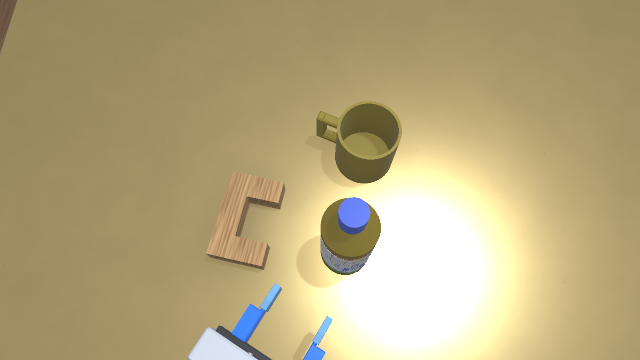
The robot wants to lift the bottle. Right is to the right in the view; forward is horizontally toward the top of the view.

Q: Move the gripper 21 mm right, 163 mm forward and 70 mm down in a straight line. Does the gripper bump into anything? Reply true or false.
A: true
